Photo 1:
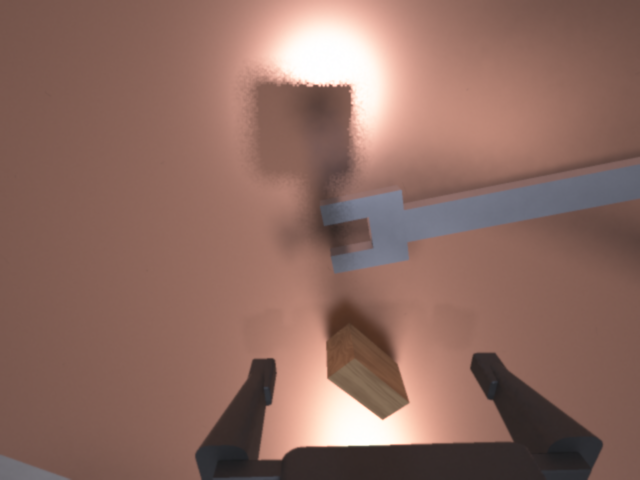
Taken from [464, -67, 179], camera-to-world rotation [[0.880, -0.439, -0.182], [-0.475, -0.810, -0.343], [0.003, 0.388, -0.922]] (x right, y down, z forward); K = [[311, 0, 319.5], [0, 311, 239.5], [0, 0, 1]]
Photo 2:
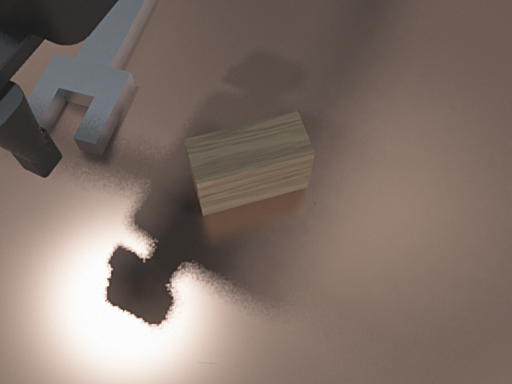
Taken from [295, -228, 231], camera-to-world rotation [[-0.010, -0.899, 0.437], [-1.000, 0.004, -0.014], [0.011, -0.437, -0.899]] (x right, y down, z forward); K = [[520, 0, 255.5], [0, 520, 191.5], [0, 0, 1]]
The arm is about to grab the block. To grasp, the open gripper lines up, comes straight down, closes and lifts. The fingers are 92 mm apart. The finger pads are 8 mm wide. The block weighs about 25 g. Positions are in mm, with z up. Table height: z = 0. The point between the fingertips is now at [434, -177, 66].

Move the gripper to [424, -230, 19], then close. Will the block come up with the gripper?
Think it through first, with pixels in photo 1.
Open fingertips: [313, 370] and [449, 367]
Their height above the table: 19 mm
Way in: clear.
The fingers overlap it by 14 mm from their tips.
Width at the pads: 31 mm
Once gripped, the pads press on it about 15° from head-on.
Weight: about 25 g
Center of mass: [365, 370], 5 mm horizontally from the middle of where it's gripped
The pads can hold that.
Answer: Yes.
